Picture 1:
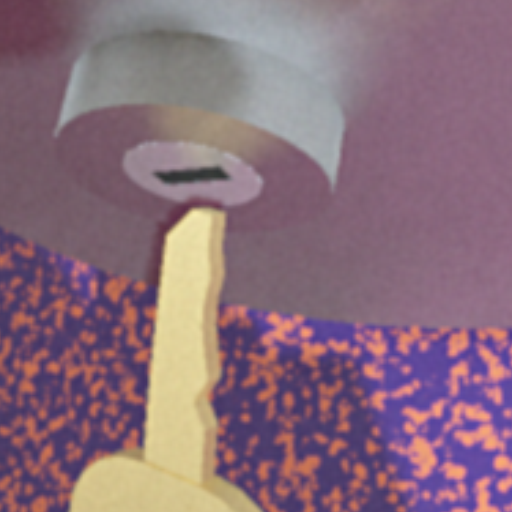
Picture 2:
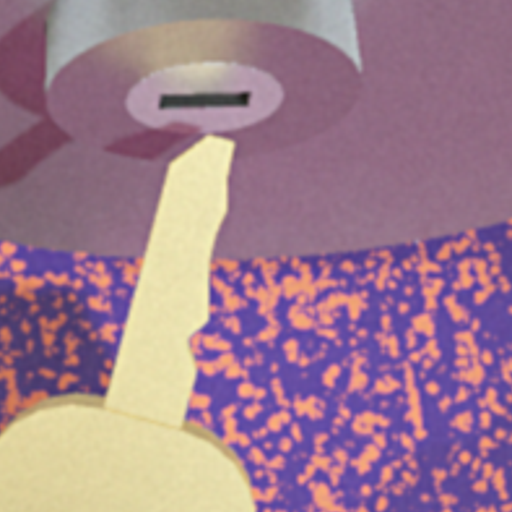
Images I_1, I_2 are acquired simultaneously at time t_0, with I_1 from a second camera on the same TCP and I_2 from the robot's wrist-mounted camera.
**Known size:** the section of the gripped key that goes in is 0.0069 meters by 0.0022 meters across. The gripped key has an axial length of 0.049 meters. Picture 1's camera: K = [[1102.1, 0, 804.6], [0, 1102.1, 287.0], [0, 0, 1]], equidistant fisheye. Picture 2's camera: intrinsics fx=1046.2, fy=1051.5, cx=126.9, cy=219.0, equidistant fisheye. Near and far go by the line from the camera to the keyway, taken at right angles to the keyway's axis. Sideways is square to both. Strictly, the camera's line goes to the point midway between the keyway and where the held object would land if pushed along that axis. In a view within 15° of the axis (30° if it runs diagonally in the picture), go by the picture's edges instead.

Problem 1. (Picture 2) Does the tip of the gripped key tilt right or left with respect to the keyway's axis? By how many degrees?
right, 19°

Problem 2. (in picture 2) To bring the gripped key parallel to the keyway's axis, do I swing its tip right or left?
left

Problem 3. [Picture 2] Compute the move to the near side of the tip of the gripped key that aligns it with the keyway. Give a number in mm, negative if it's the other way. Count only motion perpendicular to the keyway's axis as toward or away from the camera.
2

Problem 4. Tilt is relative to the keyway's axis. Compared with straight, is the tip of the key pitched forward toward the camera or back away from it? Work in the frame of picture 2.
The tip is pitched forward toward the camera.

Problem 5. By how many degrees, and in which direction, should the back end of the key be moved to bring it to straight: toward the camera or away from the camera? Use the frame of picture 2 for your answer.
28°, toward the camera

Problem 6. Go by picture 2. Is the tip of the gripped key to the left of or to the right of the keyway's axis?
right

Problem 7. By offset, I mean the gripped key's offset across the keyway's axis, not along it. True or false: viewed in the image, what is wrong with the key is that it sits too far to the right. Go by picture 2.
True
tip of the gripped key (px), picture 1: [209, 211]
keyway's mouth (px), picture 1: [192, 175]
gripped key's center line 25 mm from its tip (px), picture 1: [178, 472]
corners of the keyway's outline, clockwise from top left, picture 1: [150, 171], [219, 165], [234, 179], [166, 185]
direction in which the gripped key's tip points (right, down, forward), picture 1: [0.26, -0.95, -0.16]
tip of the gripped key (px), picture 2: [221, 139]
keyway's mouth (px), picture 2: [204, 100]
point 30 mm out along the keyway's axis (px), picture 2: [224, 472]
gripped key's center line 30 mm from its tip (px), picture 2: [127, 468]
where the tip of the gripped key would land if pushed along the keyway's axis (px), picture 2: [219, 109]
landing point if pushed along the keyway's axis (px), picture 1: [214, 183]

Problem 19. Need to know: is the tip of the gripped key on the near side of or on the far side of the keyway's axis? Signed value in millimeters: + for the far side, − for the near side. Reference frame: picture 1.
1

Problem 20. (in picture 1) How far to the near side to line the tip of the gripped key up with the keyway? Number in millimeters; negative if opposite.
1
